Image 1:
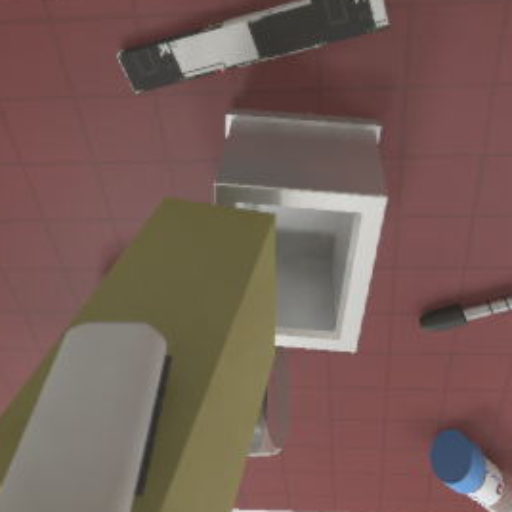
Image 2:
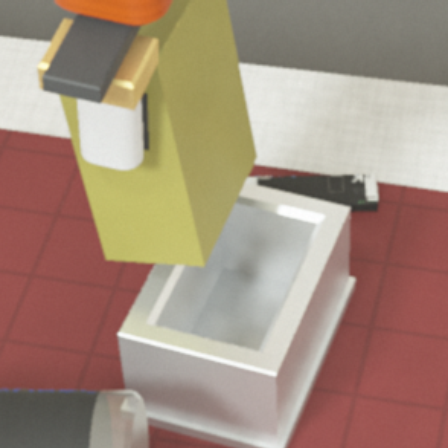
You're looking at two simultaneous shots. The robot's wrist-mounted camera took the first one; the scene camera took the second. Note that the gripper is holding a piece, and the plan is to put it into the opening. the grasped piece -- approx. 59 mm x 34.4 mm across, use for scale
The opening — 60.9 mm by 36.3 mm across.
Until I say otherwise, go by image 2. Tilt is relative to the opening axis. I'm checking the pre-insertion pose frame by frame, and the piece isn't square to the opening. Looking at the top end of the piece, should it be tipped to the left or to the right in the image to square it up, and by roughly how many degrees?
To the right, about 7°
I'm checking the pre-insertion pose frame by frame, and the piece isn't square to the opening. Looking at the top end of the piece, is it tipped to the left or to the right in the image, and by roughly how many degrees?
To the left, about 7°
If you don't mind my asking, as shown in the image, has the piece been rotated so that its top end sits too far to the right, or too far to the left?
Its top end sits 7° too far to the left.
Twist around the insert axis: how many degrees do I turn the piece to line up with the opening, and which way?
3°, clockwise
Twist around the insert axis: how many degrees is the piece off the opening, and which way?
3°, counterclockwise
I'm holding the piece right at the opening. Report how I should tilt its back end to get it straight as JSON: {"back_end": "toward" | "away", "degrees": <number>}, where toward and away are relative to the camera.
{"back_end": "toward", "degrees": 8}
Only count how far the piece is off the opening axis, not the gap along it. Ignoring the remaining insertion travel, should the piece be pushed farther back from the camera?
No.
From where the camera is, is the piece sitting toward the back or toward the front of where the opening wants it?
back
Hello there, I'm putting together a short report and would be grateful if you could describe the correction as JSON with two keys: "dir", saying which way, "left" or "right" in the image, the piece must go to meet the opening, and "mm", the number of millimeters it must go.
{"dir": "right", "mm": 17}
